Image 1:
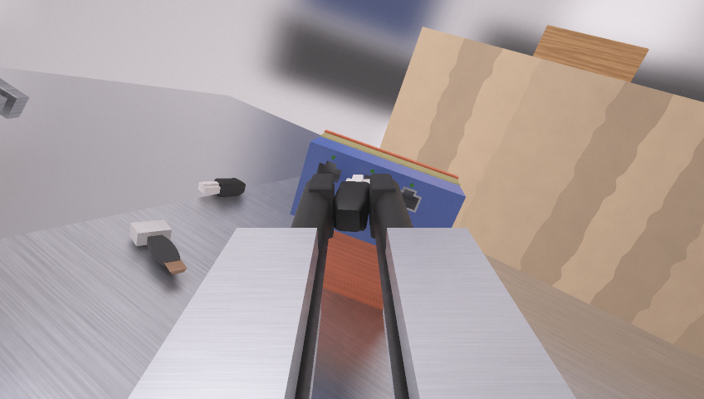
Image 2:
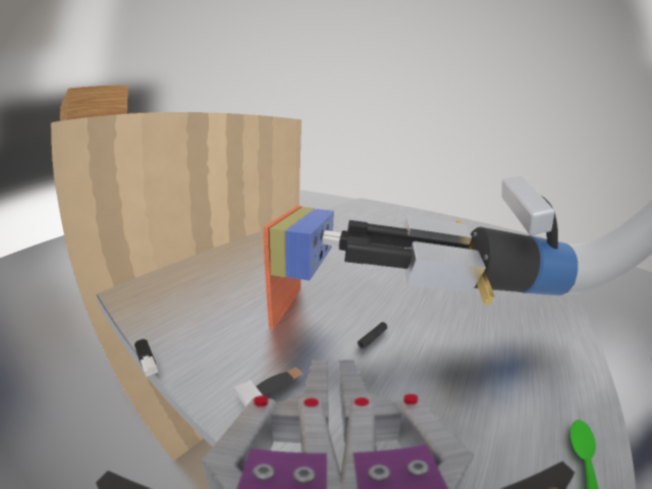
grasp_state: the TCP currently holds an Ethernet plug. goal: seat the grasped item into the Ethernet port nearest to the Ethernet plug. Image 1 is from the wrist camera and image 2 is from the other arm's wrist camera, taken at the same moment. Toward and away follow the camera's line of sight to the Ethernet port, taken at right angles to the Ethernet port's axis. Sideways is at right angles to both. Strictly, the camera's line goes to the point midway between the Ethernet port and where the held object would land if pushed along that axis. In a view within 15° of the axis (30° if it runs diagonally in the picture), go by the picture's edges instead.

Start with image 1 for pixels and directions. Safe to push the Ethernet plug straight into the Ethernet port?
No. Swing the Ethernet plug's tail end 4° left and 3° to the near side, pivoting on its tip. Turn it 17° clockwise, as seen from its tail end. Move the Ethernet plug 4 mm right. Then guide it straight in.

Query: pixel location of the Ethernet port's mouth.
(367, 186)

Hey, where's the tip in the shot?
(358, 184)

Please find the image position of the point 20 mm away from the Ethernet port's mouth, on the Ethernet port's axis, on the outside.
(362, 197)

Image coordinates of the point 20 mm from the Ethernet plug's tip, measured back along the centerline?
(354, 199)

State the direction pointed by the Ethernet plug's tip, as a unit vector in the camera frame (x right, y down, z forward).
[0.11, -0.37, 0.92]

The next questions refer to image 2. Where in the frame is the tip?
(323, 237)

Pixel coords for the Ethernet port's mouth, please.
(321, 235)

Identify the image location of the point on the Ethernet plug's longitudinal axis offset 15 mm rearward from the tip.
(340, 239)

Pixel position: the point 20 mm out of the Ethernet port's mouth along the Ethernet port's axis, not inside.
(343, 238)

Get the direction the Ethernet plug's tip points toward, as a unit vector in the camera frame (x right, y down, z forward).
[-0.97, -0.17, 0.14]

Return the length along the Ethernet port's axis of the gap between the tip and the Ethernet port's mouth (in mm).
3 mm

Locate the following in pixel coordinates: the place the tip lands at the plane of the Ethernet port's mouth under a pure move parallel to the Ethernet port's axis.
(320, 236)

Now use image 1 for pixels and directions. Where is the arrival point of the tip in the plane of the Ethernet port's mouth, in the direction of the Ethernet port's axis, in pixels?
(359, 183)

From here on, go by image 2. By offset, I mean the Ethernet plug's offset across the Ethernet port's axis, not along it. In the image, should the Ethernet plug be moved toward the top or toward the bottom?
Top

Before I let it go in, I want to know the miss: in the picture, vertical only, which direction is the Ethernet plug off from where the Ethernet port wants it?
Down
